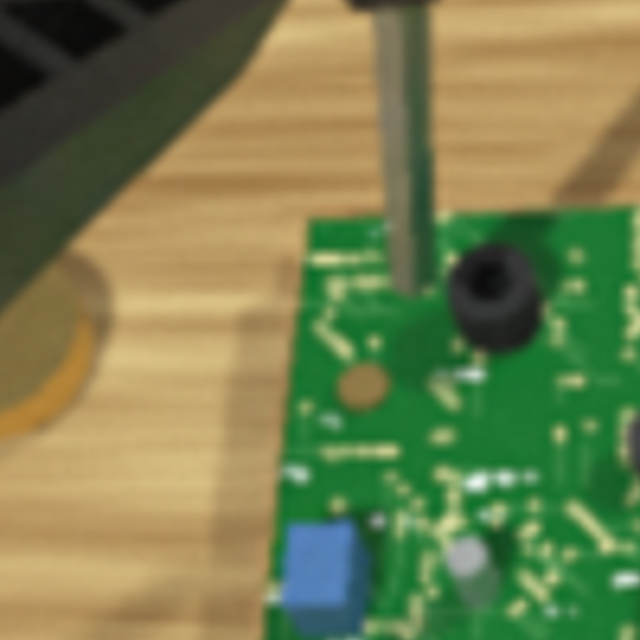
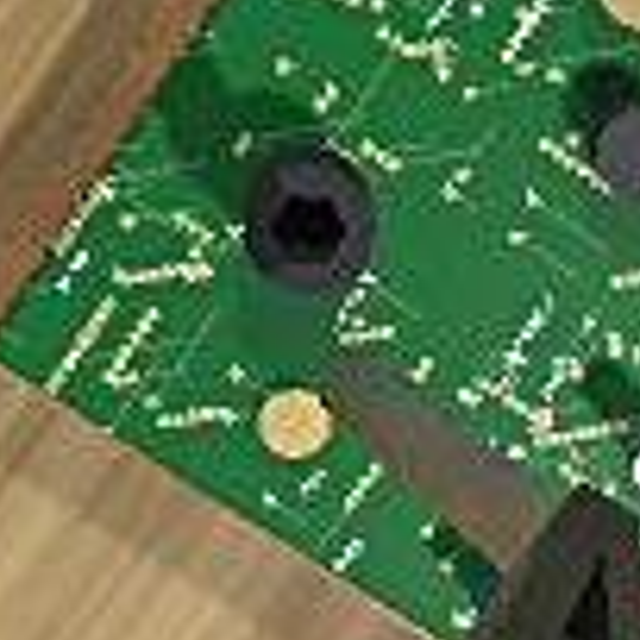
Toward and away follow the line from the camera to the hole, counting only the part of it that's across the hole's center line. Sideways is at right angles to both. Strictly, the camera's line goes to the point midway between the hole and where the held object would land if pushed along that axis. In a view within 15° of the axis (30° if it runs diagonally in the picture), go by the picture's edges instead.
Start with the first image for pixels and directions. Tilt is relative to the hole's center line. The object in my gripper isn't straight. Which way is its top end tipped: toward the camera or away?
Toward the camera.
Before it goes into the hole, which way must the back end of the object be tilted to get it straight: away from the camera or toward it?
The back end must be tilted 9° away from the camera.
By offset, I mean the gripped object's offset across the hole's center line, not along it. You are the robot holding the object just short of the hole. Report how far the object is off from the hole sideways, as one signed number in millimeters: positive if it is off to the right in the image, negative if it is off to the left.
-7.3 mm
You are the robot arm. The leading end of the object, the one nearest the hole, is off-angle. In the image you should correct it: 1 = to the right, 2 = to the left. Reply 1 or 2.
1
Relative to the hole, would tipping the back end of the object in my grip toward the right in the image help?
No
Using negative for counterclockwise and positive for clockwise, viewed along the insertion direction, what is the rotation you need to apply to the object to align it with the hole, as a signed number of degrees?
-24°
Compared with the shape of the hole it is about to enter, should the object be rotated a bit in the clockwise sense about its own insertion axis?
No
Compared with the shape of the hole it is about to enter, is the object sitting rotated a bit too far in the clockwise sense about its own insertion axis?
Yes
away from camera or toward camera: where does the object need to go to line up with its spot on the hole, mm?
away from camera, 4.8 mm
